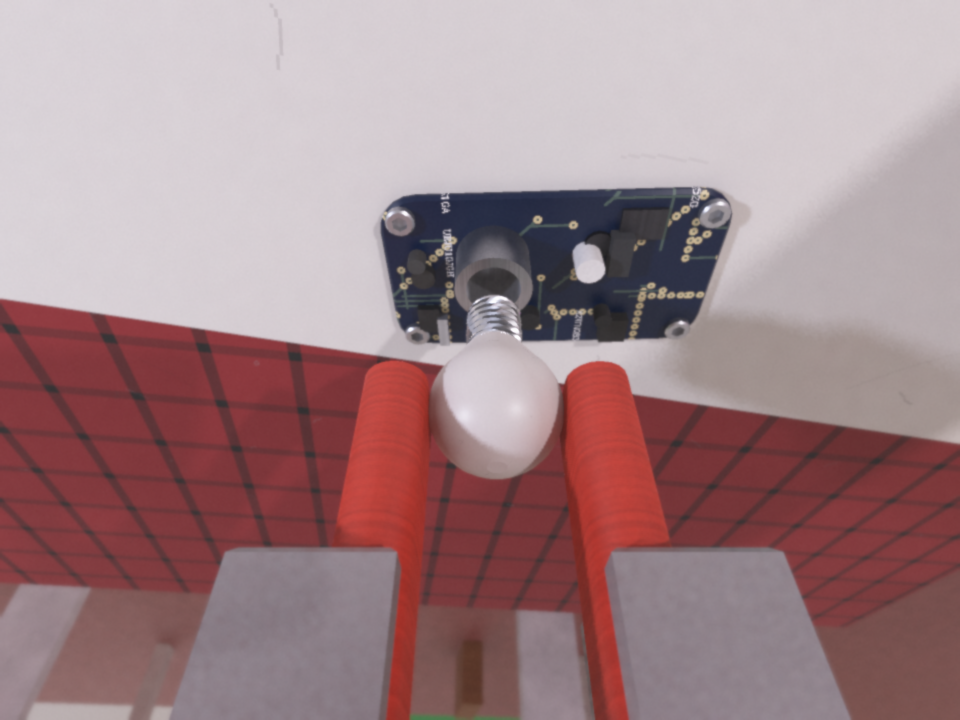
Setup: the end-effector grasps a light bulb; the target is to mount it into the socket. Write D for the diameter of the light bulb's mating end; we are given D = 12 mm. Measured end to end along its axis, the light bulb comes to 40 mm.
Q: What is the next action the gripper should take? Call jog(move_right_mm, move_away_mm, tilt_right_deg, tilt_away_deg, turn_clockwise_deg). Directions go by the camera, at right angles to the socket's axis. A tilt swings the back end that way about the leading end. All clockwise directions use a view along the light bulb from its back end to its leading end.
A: jog(0.1, 0.0, 0, 0, 0)
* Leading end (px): (493, 314)
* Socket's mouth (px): (493, 290)
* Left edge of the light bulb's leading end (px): (467, 315)
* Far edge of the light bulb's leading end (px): (494, 333)
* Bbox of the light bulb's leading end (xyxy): [467, 294, 519, 333]
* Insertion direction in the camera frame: [0.00, -0.73, 0.69]
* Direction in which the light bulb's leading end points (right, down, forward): [0.00, -0.73, 0.69]
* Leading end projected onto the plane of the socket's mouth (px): (493, 290)
